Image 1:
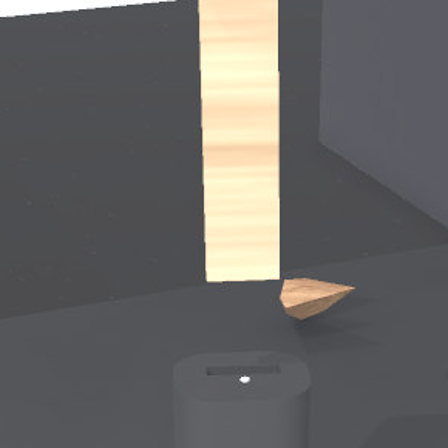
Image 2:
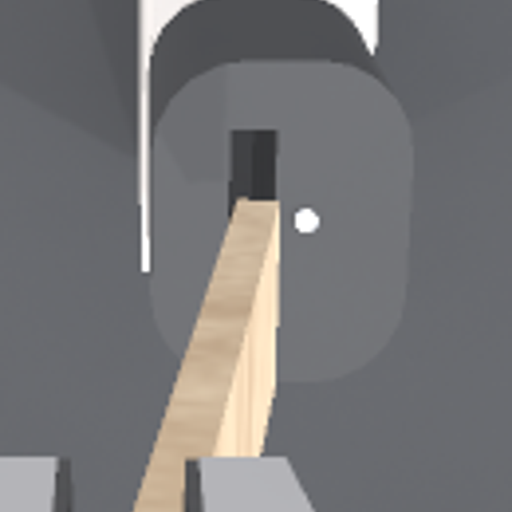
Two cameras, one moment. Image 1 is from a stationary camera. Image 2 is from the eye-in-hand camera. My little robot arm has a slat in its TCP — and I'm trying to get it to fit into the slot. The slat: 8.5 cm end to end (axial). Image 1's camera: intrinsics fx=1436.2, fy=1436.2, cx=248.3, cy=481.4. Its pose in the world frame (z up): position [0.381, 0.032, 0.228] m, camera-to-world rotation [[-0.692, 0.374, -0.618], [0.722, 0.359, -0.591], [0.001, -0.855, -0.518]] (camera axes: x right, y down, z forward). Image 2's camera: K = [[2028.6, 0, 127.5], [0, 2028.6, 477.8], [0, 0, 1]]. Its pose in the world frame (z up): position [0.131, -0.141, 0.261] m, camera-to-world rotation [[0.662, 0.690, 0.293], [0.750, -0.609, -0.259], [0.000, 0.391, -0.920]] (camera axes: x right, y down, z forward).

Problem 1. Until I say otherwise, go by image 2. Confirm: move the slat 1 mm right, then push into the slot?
Not yet. Swing the slat's rear end 8 degrees right, pivoting on its tip. Then make that move, and slide it straight in.
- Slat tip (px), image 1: (242, 278)
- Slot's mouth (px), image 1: (243, 370)
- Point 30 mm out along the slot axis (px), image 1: (243, 242)
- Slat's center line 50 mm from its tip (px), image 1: (238, 35)
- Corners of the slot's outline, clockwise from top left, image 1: (205, 367), (279, 364), (280, 373), (206, 375)
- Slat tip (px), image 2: (256, 293)
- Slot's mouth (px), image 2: (251, 220)
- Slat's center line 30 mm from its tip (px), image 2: (220, 432)
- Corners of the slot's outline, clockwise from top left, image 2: (230, 130), (277, 130), (272, 306), (226, 306)
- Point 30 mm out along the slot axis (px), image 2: (273, 328)
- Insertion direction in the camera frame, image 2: [0.00, -0.39, 0.92]
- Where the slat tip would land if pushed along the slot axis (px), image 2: (242, 220)
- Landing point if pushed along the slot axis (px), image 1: (242, 368)
